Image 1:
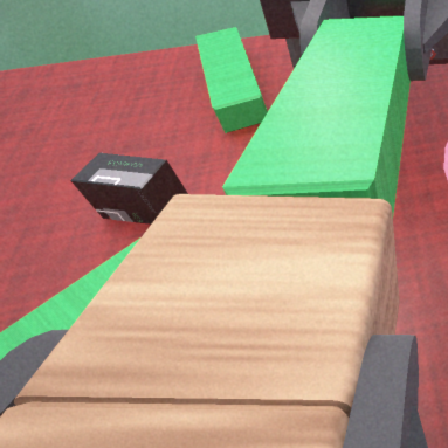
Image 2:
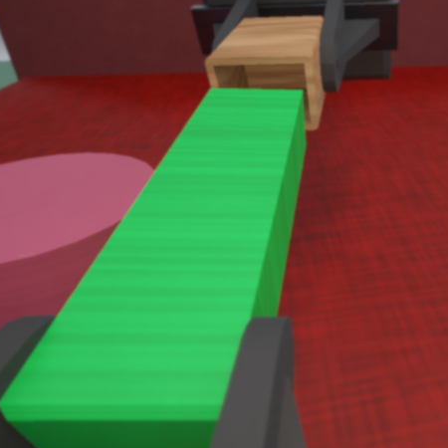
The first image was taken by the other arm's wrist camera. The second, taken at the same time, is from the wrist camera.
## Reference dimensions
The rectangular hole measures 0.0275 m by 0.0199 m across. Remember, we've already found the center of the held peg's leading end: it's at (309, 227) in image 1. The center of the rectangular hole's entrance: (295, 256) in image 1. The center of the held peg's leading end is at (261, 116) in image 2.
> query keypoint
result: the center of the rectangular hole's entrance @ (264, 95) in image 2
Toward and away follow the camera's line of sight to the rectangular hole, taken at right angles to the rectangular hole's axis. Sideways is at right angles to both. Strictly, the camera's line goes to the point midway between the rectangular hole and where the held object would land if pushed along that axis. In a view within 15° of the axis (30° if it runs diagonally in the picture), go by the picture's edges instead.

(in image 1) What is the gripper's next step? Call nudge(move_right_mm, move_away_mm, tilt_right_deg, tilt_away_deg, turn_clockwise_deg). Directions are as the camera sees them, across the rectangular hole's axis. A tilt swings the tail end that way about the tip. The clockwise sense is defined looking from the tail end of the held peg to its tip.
nudge(-0.3, -2.4, 2, -1, -4)
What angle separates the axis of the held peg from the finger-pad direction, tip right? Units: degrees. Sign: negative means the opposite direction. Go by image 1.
0
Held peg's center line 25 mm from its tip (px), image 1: (334, 152)
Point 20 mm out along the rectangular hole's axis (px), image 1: (324, 183)
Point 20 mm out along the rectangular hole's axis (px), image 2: (249, 125)
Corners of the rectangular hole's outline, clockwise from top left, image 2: (213, 65), (304, 63), (311, 123), (228, 125)
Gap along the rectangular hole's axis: 9.6 mm
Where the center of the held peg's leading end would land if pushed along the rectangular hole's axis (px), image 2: (267, 102)
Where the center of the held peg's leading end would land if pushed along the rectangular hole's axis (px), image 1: (294, 266)
